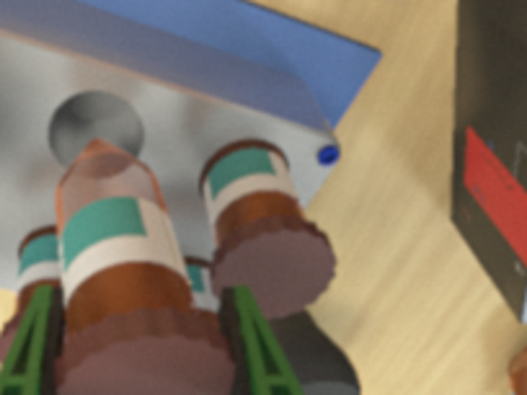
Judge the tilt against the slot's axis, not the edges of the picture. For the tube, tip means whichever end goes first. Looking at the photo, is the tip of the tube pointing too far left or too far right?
It's pointing too far left.
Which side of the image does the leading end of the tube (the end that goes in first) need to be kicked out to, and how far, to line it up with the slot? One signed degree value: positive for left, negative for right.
-6.4°
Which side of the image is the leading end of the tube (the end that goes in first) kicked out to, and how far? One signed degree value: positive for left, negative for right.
6.4°
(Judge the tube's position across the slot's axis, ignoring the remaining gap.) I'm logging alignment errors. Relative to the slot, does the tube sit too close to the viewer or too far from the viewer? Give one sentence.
It sits too close to the viewer.
